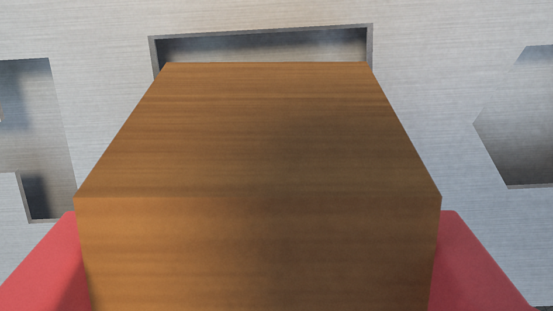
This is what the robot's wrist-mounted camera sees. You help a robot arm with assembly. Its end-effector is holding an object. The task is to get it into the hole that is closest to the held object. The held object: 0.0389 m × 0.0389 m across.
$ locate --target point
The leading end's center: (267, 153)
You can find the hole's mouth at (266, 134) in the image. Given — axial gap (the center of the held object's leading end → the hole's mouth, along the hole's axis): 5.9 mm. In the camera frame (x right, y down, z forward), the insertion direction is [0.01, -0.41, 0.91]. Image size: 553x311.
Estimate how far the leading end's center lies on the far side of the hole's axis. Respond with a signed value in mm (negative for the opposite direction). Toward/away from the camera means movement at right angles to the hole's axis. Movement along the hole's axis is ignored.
2
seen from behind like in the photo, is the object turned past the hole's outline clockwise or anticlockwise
clockwise
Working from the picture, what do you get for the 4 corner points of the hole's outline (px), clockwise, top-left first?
(152, 40), (368, 28), (366, 216), (179, 225)
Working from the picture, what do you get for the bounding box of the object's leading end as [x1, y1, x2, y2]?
[166, 61, 366, 233]
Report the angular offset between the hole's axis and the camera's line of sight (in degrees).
21.7
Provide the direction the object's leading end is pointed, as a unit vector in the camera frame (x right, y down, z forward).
[0.01, -0.41, 0.91]
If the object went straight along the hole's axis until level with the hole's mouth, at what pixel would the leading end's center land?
(267, 142)
